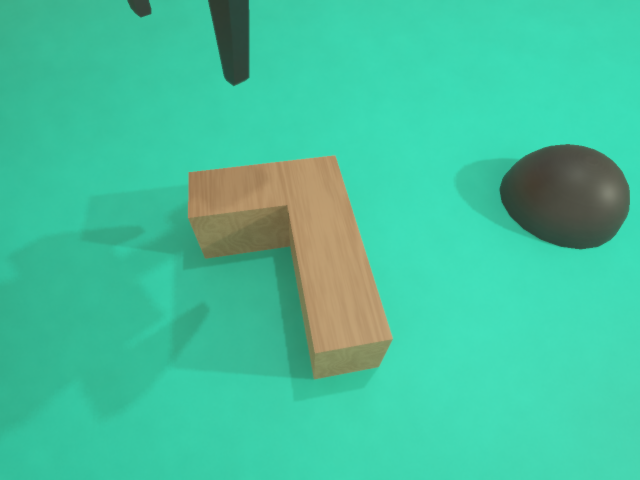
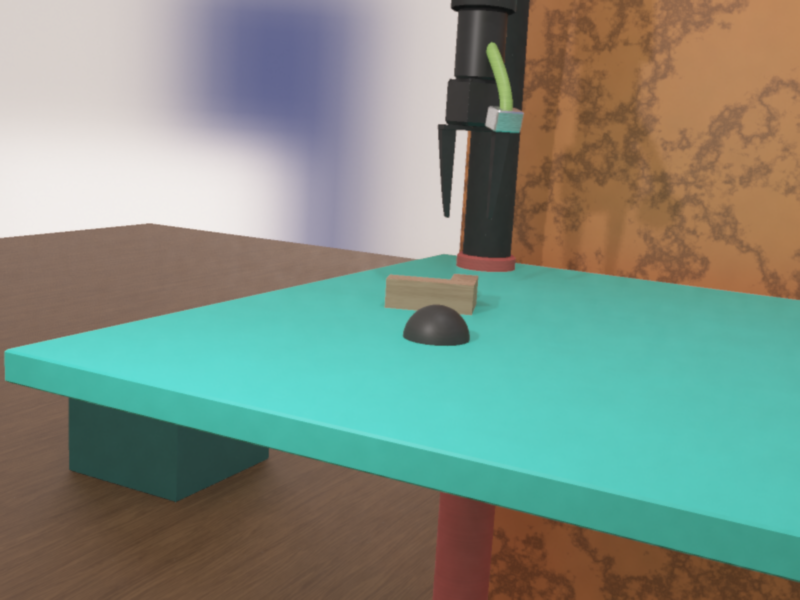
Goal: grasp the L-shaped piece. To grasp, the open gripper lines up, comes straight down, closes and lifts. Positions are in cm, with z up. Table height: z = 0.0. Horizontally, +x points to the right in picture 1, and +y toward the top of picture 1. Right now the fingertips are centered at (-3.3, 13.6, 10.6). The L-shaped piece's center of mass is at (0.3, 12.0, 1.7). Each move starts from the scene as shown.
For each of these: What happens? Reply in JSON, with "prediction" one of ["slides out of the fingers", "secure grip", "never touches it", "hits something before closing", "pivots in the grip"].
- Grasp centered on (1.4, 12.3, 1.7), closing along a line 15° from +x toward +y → {"prediction": "secure grip"}
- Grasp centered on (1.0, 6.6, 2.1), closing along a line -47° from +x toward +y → {"prediction": "slides out of the fingers"}
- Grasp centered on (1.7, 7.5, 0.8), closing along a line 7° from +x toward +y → {"prediction": "secure grip"}
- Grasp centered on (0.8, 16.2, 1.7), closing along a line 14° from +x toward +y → {"prediction": "hits something before closing"}
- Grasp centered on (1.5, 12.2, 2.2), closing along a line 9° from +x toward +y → {"prediction": "secure grip"}
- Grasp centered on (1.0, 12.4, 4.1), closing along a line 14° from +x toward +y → {"prediction": "never touches it"}
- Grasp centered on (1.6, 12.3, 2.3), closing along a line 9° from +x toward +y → {"prediction": "secure grip"}
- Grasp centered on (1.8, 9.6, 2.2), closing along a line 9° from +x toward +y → {"prediction": "secure grip"}
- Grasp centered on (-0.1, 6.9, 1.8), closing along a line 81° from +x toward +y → {"prediction": "hits something before closing"}
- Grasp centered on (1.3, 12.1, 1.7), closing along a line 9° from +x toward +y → {"prediction": "secure grip"}
